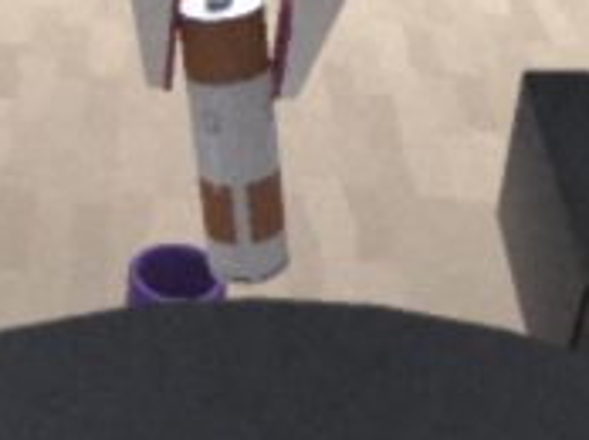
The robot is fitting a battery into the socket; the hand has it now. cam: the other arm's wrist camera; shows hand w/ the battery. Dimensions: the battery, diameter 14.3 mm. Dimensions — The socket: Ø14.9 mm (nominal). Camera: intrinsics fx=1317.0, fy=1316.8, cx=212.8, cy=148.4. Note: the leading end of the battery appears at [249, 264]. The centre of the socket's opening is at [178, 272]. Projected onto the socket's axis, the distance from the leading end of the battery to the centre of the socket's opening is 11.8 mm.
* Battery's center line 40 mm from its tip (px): [226, 59]
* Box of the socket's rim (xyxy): [139, 248, 217, 297]
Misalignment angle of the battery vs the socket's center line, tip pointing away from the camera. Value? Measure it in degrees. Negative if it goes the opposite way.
-5
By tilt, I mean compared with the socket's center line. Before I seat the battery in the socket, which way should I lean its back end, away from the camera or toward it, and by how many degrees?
Toward the camera, by 5 degrees.
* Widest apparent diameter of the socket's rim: 78 px
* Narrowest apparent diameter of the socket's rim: 49 px
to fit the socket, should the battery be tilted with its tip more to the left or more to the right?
left
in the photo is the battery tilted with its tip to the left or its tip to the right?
right
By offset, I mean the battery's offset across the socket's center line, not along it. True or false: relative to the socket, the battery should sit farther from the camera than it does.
True
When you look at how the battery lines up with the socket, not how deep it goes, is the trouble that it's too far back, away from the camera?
No
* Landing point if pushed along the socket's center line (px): [241, 315]
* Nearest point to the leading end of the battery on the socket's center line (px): [184, 221]
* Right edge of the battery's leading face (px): [289, 262]
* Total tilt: 13°
